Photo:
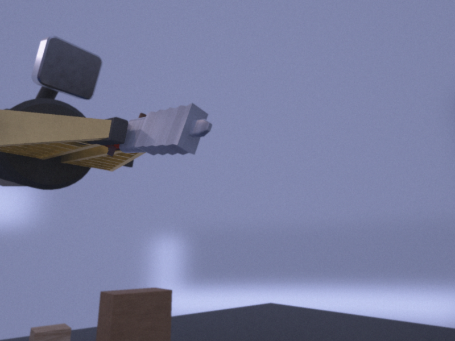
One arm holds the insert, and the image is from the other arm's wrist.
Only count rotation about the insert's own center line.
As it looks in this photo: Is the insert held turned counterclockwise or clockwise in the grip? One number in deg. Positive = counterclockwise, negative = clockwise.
-12
